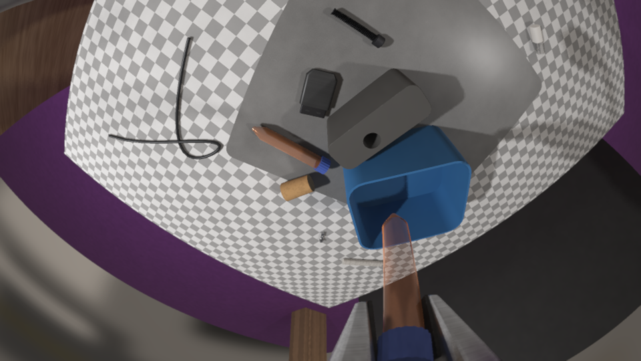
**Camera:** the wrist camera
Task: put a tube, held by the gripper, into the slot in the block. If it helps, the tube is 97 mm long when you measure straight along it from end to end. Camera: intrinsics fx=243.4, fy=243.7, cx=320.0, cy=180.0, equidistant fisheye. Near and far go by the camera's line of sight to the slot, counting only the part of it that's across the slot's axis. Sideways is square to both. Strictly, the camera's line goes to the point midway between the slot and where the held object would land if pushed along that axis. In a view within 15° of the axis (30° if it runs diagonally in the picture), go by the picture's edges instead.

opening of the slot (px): (372, 140)
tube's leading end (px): (393, 215)
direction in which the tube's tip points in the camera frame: [0.19, -0.39, 0.90]
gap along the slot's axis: 85 mm
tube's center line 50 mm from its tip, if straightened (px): (412, 288)
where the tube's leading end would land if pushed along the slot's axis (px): (371, 144)
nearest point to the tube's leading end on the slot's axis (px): (394, 211)
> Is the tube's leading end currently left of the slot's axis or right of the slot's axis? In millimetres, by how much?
left, 2 mm
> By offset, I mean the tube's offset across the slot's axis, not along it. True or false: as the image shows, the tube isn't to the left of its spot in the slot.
False
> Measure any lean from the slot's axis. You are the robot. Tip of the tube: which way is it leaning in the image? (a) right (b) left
a
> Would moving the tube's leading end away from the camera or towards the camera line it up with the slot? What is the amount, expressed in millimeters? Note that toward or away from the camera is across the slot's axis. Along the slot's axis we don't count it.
towards, 4 mm
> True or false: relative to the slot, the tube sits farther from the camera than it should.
True
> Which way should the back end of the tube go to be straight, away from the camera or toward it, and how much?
Away from the camera, 18.6 degrees.
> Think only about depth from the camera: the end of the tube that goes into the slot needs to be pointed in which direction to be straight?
Toward the camera
